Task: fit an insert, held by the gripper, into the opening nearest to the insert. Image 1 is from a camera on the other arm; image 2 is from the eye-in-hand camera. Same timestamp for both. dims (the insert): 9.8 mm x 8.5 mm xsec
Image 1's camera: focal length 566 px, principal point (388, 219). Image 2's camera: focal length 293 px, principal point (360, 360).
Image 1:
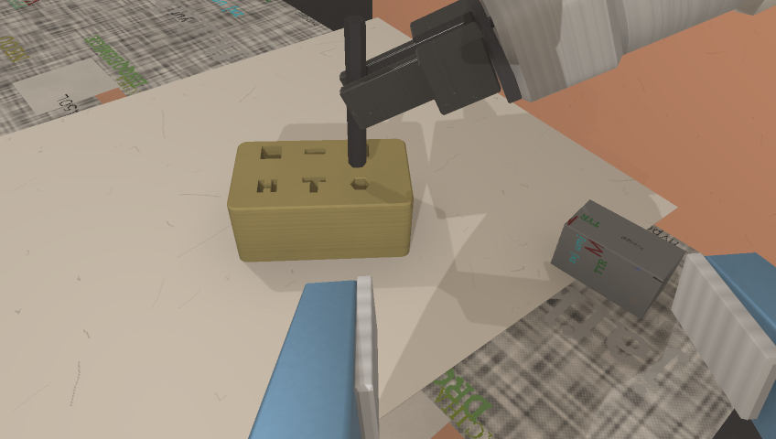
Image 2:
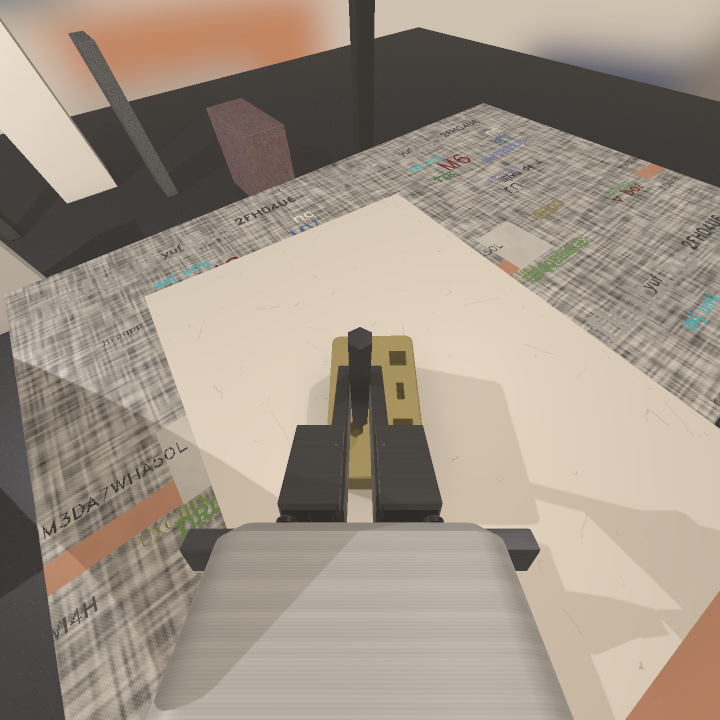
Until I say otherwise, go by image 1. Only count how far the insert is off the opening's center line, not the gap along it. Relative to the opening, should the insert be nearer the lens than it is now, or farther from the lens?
Nearer
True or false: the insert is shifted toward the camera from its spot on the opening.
False
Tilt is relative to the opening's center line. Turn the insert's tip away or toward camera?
away
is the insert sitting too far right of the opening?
no
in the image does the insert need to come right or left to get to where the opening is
right
